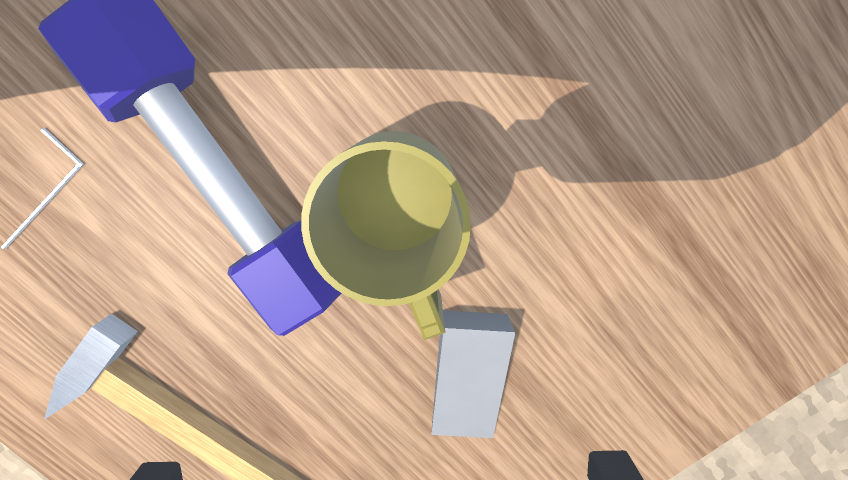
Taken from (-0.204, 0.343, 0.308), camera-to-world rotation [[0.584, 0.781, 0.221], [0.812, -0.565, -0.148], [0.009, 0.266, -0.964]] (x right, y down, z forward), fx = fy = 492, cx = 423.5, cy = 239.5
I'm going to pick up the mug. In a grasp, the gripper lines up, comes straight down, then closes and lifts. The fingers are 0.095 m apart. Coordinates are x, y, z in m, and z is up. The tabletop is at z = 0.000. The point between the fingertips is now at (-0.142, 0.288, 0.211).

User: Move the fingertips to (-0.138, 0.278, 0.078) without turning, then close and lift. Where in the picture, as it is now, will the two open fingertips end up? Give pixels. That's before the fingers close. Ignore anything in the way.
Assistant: (297, 295) and (487, 291)

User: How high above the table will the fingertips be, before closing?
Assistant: 0.078 m

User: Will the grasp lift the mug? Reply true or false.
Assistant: false
